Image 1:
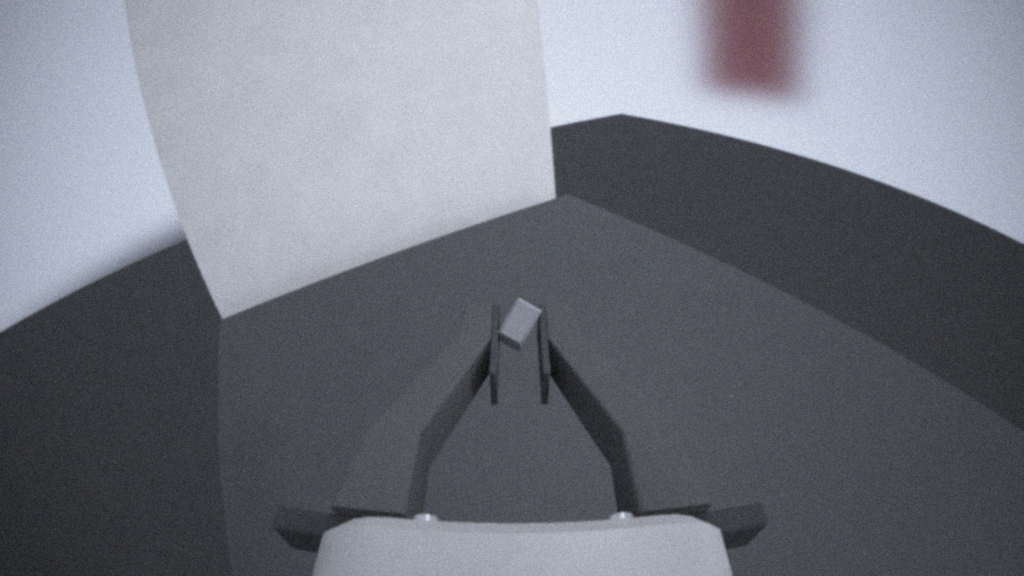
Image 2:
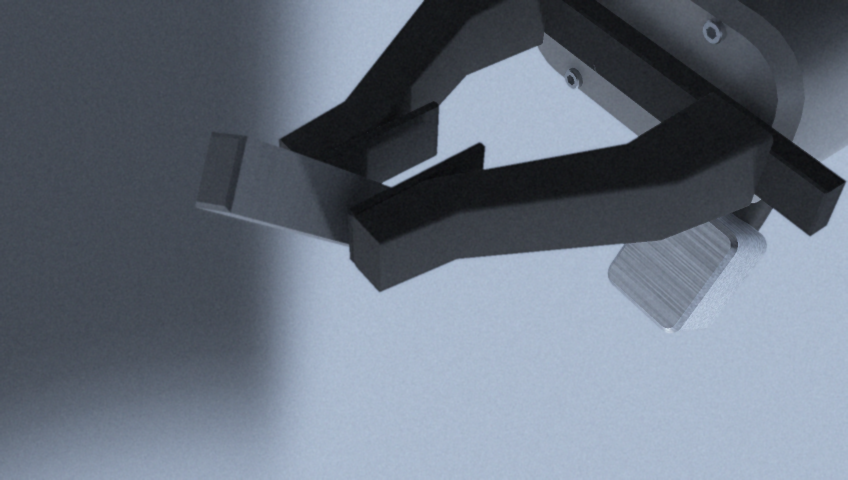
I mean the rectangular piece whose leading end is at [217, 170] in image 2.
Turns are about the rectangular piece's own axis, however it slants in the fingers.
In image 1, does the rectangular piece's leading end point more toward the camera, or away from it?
Away
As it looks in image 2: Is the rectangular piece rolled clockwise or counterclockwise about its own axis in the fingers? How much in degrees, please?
Counterclockwise, 30°
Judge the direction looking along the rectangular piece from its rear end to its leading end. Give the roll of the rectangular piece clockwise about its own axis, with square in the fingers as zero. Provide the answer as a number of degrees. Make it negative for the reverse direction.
+30
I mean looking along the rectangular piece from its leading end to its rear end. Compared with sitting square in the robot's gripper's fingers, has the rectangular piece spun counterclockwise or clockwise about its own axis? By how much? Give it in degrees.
Counterclockwise, 30°
